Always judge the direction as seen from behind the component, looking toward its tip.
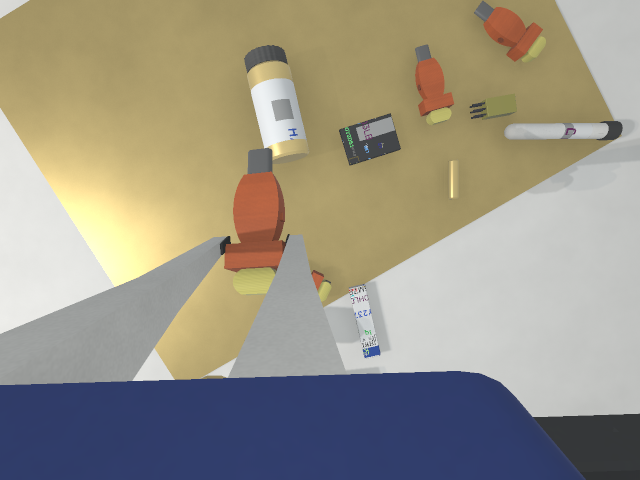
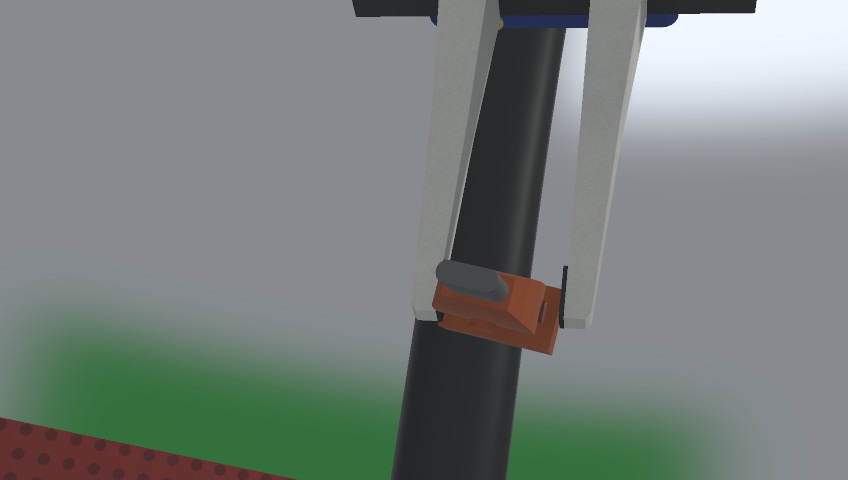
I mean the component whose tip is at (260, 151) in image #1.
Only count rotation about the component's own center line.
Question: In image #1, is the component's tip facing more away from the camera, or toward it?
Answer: Away
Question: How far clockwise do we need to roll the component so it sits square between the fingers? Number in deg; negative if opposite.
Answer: 10
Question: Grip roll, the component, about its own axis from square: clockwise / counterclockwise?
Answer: Counterclockwise
